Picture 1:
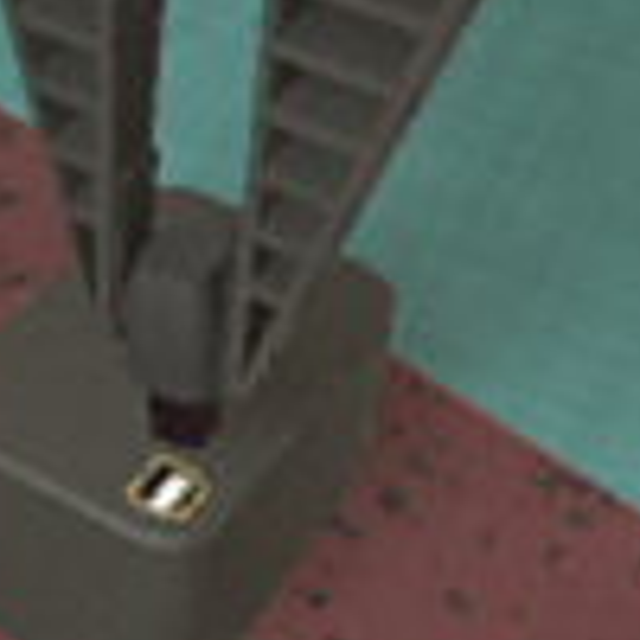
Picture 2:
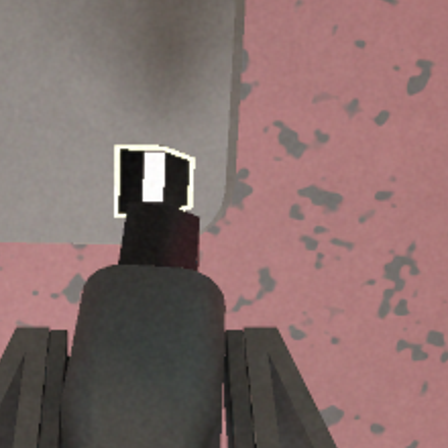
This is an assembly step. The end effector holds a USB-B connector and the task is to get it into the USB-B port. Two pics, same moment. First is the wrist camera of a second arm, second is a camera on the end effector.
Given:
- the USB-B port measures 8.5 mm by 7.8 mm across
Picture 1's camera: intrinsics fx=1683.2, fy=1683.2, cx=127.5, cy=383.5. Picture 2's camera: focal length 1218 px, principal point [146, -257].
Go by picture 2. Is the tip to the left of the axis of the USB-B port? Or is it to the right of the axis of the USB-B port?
Right

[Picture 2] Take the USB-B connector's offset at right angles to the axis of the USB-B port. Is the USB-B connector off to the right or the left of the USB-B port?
It's off to the right.

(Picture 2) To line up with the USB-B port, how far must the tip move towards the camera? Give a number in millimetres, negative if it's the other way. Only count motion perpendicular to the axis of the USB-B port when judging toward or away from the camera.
-2

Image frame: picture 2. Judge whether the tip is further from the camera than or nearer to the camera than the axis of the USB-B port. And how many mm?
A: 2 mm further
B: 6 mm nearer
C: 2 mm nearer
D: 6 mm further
C

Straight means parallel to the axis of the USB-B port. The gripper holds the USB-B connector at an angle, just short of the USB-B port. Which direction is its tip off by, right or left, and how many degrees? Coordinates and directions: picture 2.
Right, 5.3 degrees

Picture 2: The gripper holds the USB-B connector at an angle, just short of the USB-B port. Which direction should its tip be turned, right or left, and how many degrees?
Left, 5.3 degrees

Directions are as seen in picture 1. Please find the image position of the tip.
[188, 428]

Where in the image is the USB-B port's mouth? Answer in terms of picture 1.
[169, 489]

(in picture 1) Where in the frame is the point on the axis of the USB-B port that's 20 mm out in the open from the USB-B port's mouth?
[178, 390]

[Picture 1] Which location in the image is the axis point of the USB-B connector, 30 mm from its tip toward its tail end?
[184, 256]

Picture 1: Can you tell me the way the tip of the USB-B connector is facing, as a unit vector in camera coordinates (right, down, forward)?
[0.04, 0.72, 0.69]

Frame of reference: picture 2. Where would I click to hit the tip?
[164, 236]

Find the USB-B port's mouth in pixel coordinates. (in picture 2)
[153, 182]

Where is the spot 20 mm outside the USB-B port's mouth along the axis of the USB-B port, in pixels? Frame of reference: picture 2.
[155, 317]

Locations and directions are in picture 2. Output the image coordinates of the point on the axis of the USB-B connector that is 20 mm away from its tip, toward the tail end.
[145, 395]

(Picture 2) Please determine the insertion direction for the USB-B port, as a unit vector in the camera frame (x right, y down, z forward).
[0.00, -0.30, 0.95]

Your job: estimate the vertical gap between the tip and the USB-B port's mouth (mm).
11 mm

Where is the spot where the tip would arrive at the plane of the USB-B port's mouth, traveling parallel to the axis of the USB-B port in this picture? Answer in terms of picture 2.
[162, 166]

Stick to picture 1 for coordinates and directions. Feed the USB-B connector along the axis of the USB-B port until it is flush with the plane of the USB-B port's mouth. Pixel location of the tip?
[183, 482]

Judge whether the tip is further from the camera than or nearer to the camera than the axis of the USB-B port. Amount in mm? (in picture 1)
Further, 1 mm

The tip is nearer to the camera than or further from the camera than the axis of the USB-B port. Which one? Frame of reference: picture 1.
Further
